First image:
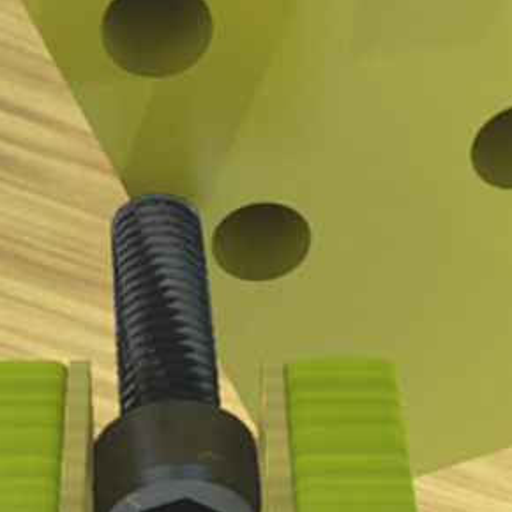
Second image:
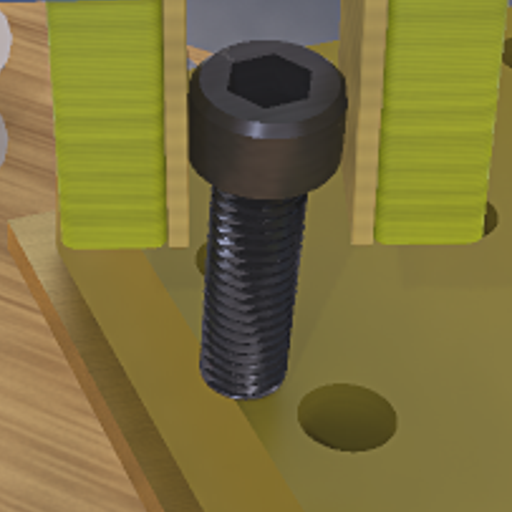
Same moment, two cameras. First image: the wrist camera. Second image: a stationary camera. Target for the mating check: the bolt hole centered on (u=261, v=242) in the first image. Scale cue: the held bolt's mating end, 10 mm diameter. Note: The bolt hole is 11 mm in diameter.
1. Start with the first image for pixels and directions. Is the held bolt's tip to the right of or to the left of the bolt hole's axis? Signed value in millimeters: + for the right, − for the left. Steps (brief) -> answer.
Leading end at (156, 225), bolt hole at (261, 242)
Gap along the axis ≈ 2.1 mm
Pushed straight in, it lands at (155, 213)
Its miss has a component of 101.7 px to the left
Scale that way ≈ 9.33 px/mm
Offset = 101.7 / 9.33 = 10.9 mm
Answer: -10.9
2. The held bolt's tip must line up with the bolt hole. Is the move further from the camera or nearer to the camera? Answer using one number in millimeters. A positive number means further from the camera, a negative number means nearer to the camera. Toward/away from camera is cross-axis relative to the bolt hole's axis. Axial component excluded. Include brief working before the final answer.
The first image: leading end at (156, 225), bolt hole at (261, 242)
The second image: leading end at (242, 370), bolt hole at (347, 417)
Let g be the gap along the axis, d the offset away from the first image's camera, and s the offset to the right in the first image
s ≈ -10.9 mm
In the first image it looks -3.6 mm out along the axis: 0.63 g + 0.77 d + 0.04 s = -3.6
In the second image it looks 3.4 mm out along the axis: 0.73 g - 0.66 d + 0.19 s = 3.4
Solving: g = 2.2 mm, d = -5.9 mm
Answer: 5.9
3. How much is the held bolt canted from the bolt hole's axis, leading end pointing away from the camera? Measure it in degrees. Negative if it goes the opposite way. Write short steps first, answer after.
If it were straight, the held bolt would be seen about 38° from end-on
It's seen about 42° from end-on
Its rear end leans 42 - 38 = 4° further from the camera, so its leading end points nearer to the camera
Answer: -4
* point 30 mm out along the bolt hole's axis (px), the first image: (292, 438)
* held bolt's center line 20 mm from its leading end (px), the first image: (166, 363)
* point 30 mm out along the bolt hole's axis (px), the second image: (378, 199)
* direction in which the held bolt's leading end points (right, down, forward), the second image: [0.04, 0.73, 0.69]
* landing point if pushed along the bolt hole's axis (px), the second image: (241, 384)
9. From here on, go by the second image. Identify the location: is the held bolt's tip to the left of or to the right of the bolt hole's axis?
left
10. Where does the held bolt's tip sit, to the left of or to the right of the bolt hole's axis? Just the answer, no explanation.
left
